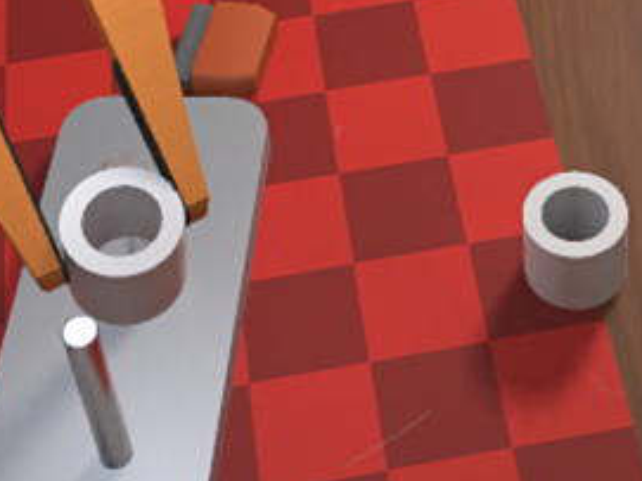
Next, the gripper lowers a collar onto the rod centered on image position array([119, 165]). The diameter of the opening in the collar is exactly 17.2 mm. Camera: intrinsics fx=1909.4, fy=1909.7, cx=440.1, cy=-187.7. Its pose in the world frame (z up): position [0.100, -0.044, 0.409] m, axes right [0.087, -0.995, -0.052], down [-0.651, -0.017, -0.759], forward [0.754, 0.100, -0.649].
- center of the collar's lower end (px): (127, 271)
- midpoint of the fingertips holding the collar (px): (127, 248)
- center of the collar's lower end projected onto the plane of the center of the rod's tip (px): (130, 283)
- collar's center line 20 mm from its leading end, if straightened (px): (112, 215)
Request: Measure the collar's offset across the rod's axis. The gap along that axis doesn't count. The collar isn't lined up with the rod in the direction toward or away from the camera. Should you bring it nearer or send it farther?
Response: Farther
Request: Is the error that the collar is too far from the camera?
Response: No
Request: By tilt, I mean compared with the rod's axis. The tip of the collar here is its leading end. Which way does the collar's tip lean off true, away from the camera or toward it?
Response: Away
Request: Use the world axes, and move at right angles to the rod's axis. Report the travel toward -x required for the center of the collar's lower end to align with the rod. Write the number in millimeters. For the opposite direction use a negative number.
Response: -33
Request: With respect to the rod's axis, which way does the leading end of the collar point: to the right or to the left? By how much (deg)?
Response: left, 4 deg
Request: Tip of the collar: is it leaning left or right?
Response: Left.
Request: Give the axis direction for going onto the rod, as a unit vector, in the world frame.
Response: [0.00, 0.00, -1.00]
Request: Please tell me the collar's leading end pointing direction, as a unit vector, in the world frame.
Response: [0.11, 0.13, -0.98]
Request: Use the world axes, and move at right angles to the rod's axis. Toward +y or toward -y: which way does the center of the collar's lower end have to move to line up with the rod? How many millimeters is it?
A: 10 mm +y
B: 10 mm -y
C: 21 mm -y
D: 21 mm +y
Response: A
